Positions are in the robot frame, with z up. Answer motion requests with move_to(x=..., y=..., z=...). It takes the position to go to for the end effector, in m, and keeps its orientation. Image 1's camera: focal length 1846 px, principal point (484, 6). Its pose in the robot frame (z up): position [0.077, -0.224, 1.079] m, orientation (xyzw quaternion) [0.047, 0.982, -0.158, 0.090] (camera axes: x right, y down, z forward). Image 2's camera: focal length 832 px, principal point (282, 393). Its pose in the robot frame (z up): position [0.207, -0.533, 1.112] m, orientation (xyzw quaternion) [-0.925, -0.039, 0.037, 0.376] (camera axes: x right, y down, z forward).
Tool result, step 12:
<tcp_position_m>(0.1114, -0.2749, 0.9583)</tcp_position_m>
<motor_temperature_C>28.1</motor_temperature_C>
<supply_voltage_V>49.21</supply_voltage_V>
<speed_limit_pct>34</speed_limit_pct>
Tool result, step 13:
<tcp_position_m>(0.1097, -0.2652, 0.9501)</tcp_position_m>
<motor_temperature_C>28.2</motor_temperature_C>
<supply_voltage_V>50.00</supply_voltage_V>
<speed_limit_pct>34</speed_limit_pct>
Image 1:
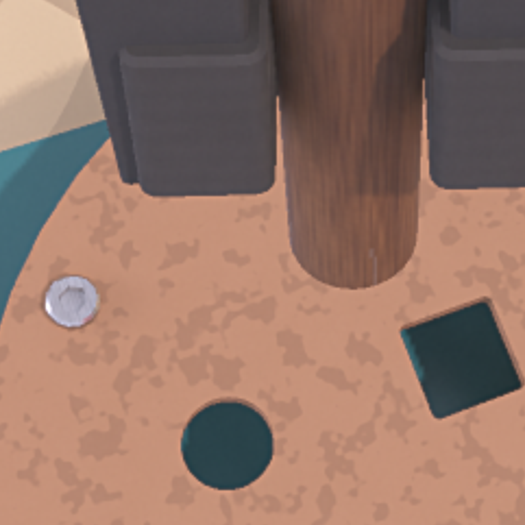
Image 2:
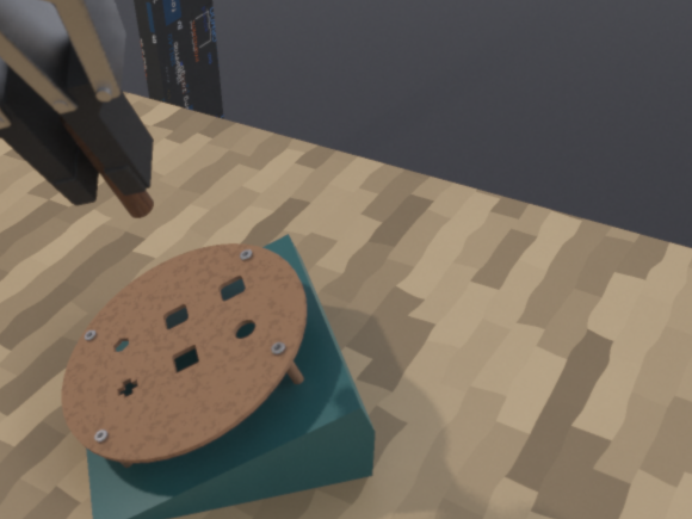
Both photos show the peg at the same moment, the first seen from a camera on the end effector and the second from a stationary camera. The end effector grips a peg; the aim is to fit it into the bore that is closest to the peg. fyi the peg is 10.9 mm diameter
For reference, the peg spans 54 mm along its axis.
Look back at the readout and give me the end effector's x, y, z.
(0.1097, -0.2652, 0.9501)
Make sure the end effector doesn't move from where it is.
move_to(x=0.1097, y=-0.2652, z=0.9501)
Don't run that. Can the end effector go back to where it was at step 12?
move_to(x=0.1114, y=-0.2749, z=0.9583)
